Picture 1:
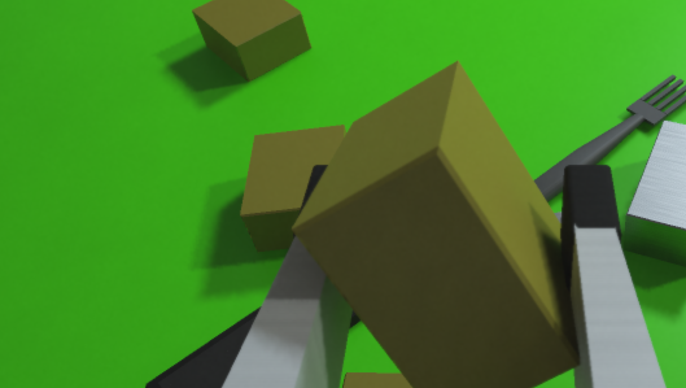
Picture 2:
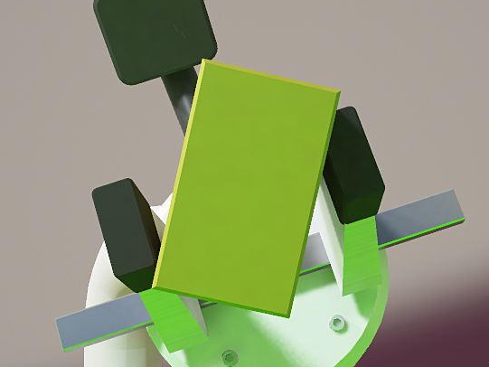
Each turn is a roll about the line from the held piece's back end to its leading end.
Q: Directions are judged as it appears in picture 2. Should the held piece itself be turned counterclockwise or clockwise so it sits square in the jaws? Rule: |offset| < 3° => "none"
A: Counterclockwise
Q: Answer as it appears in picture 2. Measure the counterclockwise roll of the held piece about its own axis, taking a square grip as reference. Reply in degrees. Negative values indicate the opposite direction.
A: -31
